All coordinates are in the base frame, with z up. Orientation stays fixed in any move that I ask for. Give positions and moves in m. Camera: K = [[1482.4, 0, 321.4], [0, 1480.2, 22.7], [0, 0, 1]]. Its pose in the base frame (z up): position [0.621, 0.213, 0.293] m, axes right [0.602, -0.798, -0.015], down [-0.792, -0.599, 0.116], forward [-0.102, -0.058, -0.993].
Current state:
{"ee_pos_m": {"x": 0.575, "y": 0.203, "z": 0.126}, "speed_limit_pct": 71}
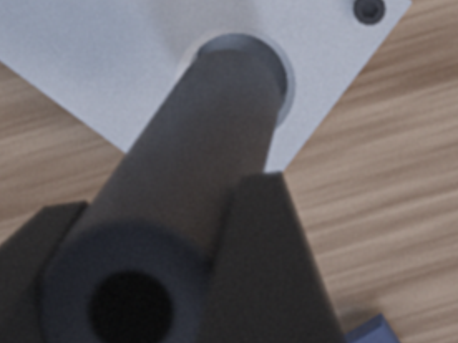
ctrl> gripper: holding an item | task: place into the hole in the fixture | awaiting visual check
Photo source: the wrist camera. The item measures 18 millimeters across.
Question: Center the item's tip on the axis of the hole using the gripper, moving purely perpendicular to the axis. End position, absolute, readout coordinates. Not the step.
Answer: {"x": 0.575, "y": 0.203, "z": 0.126}
